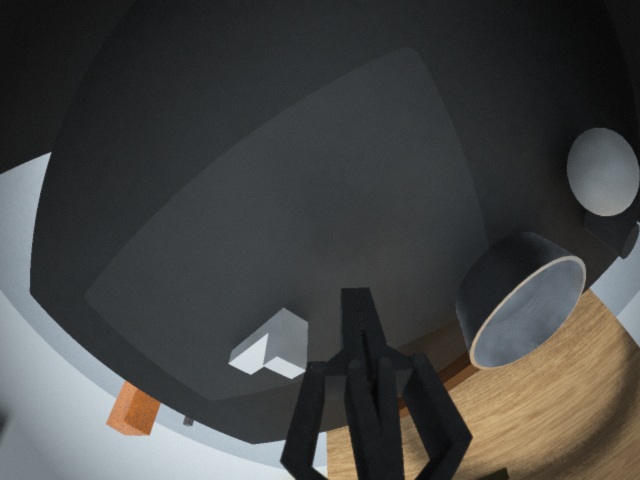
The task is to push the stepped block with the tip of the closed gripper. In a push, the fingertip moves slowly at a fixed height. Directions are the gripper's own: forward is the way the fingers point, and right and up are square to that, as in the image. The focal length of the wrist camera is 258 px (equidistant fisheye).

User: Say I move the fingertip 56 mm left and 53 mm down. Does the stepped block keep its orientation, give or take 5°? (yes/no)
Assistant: no
